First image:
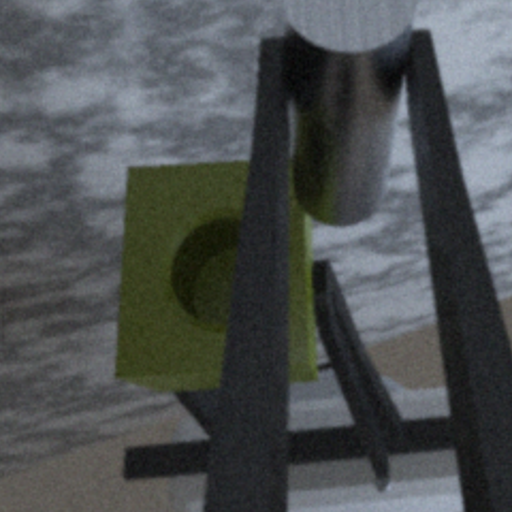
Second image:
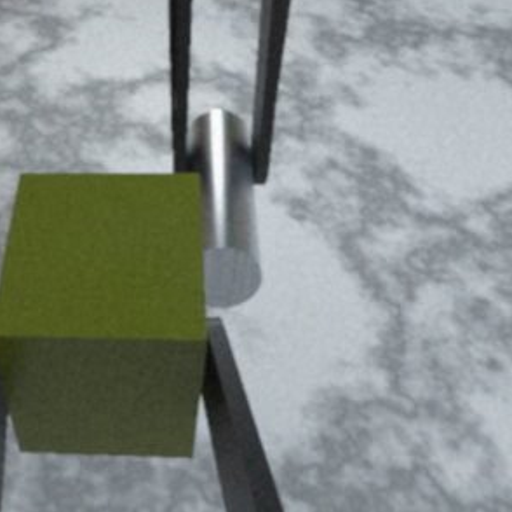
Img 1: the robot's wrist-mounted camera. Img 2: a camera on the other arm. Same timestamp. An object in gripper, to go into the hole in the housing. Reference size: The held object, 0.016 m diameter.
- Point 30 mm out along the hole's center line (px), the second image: (124, 138)

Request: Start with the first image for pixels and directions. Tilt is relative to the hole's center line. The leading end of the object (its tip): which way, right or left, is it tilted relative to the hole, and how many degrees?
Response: Left, 2°

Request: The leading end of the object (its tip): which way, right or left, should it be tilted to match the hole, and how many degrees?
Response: Right, 2°
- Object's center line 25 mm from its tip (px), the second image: (219, 206)
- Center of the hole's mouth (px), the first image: (222, 268)
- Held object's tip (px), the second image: (221, 279)
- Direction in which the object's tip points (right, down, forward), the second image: [-0.11, 0.69, -0.71]
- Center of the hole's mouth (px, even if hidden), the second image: (119, 238)

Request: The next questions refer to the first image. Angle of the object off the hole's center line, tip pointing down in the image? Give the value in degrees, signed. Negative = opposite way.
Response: 7

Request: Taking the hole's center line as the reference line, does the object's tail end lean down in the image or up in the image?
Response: Up
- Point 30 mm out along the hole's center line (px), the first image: (191, 225)

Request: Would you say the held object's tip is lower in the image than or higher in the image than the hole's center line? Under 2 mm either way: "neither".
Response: Higher
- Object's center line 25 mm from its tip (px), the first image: (343, 113)
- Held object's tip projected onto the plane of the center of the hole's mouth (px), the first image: (340, 184)
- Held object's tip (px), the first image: (339, 182)
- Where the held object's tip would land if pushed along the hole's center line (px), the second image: (221, 285)

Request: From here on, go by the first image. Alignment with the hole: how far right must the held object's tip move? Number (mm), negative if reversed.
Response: -19.3

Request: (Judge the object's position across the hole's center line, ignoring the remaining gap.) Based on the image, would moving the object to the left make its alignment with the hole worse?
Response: No

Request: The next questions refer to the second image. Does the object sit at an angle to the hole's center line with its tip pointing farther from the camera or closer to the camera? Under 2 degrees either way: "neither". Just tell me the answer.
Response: Closer

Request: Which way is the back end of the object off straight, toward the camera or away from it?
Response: Away from the camera, by 7°.
